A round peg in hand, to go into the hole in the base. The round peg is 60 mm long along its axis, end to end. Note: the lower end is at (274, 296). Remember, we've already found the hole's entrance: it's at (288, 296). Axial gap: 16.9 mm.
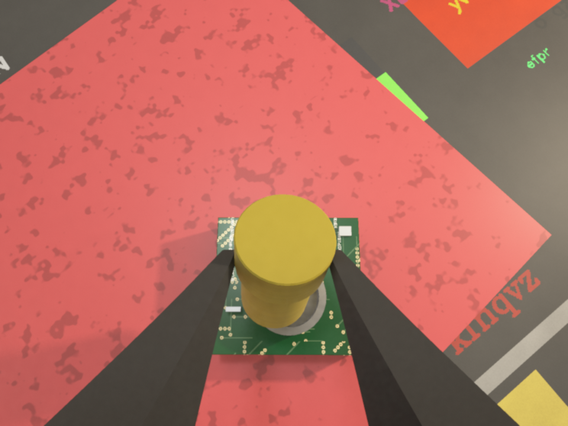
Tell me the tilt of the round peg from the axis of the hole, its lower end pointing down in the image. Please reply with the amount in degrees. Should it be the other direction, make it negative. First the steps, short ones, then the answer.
Lower end at (274, 296)
50 mm back along its center line: (282, 249)
If it were straight, that would be at (270, 290)
The difference has a component of 41.8 px up in the image
At about 2.79 px/mm, that's 41.8 / 2.79 = 15.0 mm
Its upper end leans asin(15.0 / 50) = 17° that way, so its lower end points down in the image
=> +17
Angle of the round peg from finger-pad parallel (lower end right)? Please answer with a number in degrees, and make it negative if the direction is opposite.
-5
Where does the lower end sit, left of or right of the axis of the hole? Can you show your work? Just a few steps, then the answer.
Lower end at (274, 296), hole at (288, 296)
Gap along the axis ≈ 16.9 mm
Pushed straight in, it lands at (274, 298)
Its miss has a component of 13.8 px left
Scale that way ≈ 1.95 px/mm
Offset = 13.8 / 1.95 = 7.1 mm
=> left
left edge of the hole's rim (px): (258, 296)
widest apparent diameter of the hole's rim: 62 px
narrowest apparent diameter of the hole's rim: 60 px
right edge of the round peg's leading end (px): (302, 297)
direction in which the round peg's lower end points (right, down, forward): [-0.08, 0.53, 0.84]
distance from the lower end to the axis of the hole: 7.1 mm
